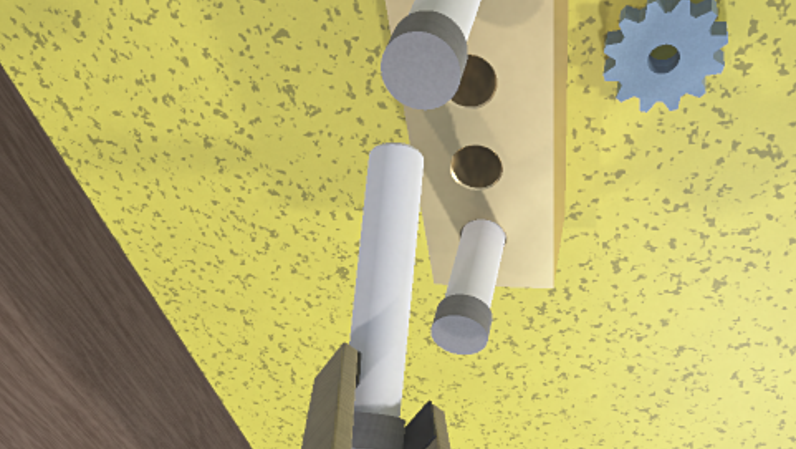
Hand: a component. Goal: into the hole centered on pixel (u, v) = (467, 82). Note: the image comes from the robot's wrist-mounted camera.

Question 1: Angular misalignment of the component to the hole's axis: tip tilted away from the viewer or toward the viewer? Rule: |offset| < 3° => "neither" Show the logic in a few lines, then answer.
If it were straight, the component would be seen about 38° from end-on
It's seen about 63° from end-on
Its back end leans 63 - 38 = 25° away from the viewer, so its tip points toward the viewer
Answer: Toward

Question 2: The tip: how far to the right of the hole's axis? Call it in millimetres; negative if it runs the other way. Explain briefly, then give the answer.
Tip at (396, 154), hole at (467, 82)
Gap along the axis ≈ 28.0 mm
Pushed straight in, it lands at (419, 95)
Its miss has a component of 41.5 px to the left
Scale that way ≈ 3.58 px/mm
Offset = 41.5 / 3.58 = 11.6 mm
Answer: -11.6

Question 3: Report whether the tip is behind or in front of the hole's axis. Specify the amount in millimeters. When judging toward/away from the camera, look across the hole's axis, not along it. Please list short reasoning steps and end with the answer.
Tip at (396, 154), hole at (467, 82)
Gap along the axis ≈ 28.0 mm
Pushed straight in, it lands at (419, 95)
Its miss has a component of 29.5 px away from the viewer
Scale that way ≈ 3.3 px/mm
Offset = 29.5 / 3.3 = 8.9 mm
Answer: 8.9 mm behind
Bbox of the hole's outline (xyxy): [440, 55, 495, 107]
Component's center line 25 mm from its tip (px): (387, 245)
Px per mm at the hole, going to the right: 3.6
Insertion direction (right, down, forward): [0.24, -0.79, 0.56]
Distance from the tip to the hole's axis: 14.6 mm
